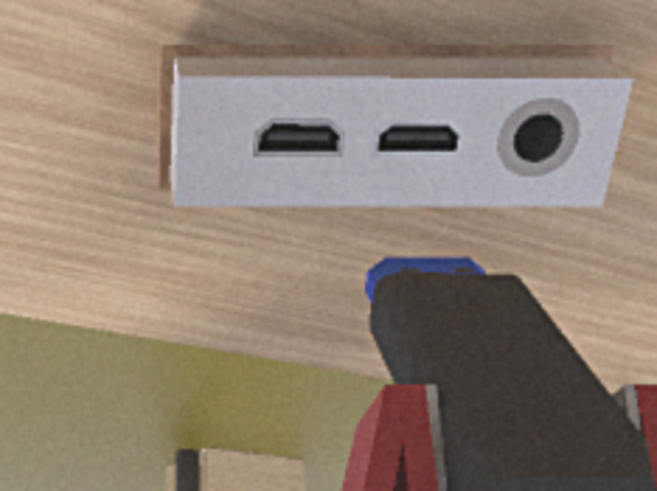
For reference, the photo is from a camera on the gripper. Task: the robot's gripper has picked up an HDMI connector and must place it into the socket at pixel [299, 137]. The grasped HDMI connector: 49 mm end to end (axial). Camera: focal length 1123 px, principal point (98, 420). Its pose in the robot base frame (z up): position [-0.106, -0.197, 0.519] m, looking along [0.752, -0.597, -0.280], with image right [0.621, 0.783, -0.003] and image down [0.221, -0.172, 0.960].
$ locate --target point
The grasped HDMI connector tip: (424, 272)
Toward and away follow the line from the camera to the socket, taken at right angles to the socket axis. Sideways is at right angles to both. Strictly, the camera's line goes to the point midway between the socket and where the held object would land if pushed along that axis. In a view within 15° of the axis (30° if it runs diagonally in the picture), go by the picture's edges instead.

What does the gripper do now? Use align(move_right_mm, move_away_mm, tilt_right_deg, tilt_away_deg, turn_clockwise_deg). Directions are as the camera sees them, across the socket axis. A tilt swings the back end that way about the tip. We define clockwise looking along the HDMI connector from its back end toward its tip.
align(-6.3, 4.7, 0, 0, 0)

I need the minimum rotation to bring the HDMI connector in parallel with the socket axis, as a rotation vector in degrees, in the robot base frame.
[0, 0, 0]

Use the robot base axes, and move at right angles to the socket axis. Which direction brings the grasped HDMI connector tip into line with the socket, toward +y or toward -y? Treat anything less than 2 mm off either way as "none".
-y

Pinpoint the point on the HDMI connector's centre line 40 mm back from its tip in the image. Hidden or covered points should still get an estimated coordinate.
(534, 453)

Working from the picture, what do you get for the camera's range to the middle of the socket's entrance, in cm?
21.5 cm

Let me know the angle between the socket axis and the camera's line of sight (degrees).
19 degrees

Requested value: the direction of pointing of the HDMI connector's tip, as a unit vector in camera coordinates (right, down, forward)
[0.00, -0.52, 0.86]

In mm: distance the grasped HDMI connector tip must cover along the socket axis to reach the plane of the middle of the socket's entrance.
78 mm

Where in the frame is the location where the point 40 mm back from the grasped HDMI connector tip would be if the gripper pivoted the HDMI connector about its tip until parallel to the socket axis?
(534, 453)

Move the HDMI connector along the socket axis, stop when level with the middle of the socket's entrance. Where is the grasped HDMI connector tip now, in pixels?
(318, 97)

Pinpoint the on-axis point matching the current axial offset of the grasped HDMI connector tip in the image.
(393, 328)
